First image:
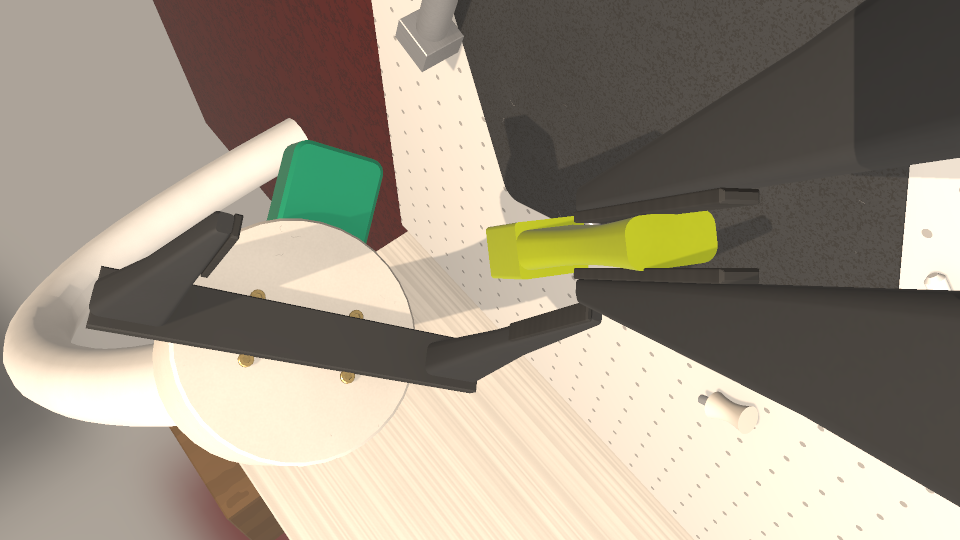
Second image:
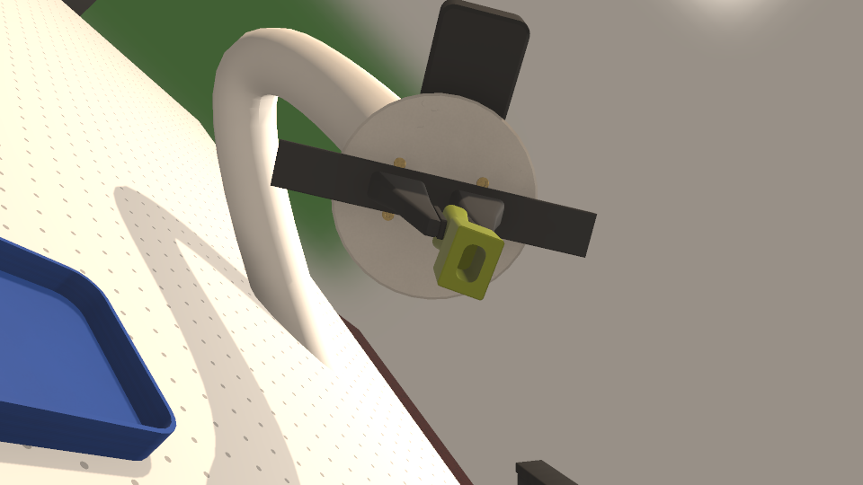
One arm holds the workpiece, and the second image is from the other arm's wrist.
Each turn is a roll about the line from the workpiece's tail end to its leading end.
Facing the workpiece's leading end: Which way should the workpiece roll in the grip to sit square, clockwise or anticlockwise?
Anticlockwise

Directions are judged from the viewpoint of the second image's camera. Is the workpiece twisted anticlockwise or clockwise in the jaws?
Clockwise

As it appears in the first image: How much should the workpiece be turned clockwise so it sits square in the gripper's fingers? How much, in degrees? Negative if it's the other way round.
7

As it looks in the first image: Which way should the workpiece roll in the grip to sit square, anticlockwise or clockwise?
Clockwise
